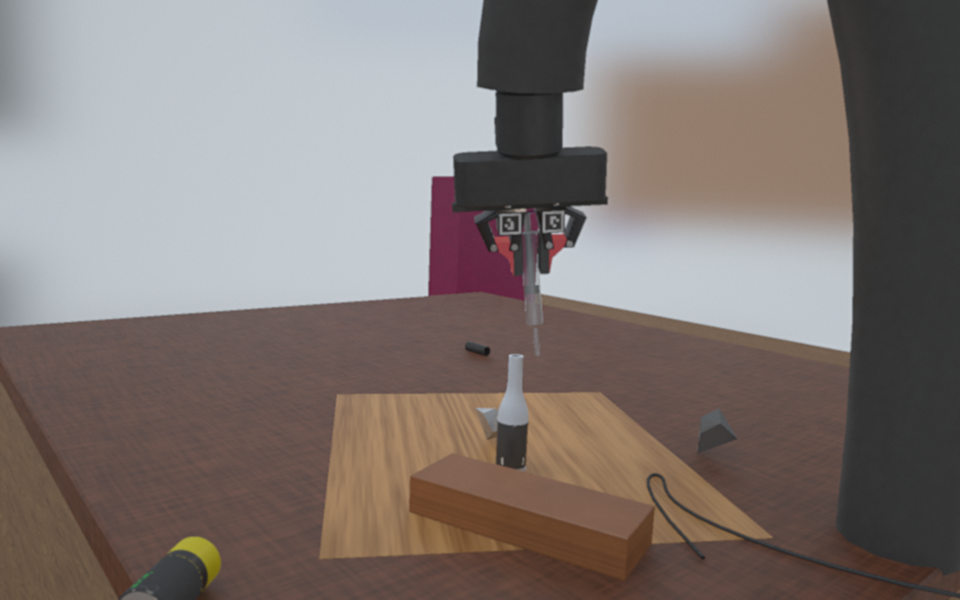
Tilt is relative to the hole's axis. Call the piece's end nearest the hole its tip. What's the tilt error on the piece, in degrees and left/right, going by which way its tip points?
7° right
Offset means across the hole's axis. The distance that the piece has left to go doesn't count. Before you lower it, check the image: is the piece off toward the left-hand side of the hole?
No
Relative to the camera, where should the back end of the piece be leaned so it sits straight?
Toward the camera
